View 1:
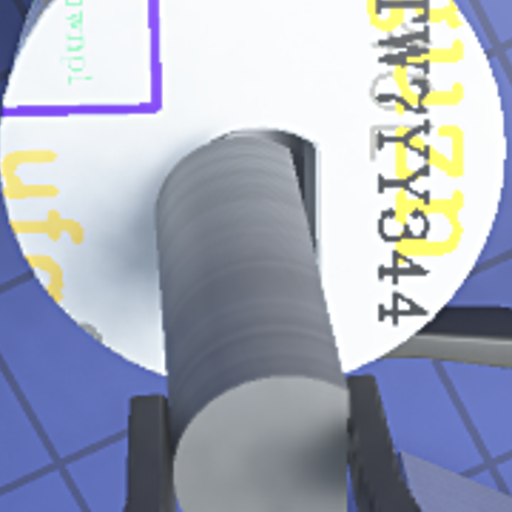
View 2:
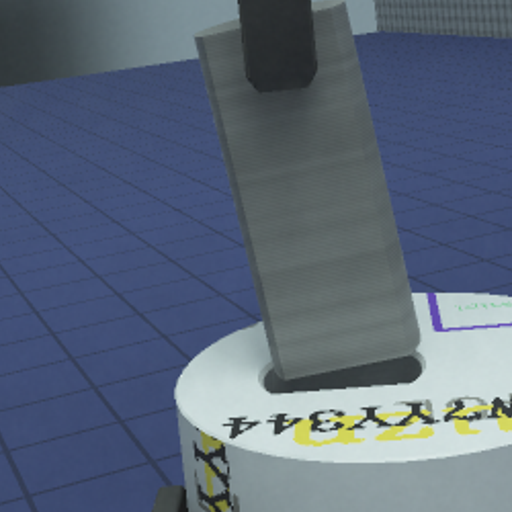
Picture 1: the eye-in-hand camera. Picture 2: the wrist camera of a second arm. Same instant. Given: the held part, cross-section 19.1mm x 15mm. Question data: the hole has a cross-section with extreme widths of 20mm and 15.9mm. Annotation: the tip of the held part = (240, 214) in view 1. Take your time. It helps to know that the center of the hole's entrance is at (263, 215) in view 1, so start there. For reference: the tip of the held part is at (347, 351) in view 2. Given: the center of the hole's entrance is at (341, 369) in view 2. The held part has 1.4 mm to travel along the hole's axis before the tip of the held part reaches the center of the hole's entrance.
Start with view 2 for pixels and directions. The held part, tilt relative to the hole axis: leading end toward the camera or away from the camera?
Away
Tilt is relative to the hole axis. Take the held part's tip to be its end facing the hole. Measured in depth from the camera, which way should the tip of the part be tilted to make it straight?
Toward the camera
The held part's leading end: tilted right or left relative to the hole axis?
Right
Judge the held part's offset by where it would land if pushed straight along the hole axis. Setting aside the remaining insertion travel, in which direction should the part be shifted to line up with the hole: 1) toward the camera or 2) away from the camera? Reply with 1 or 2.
1
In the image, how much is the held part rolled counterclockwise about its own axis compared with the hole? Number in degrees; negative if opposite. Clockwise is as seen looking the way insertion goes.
-0.4
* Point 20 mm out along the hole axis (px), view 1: (276, 294)
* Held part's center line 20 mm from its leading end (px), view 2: (312, 201)
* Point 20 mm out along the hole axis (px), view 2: (326, 212)
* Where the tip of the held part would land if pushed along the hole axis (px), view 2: (348, 361)
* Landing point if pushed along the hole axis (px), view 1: (240, 209)
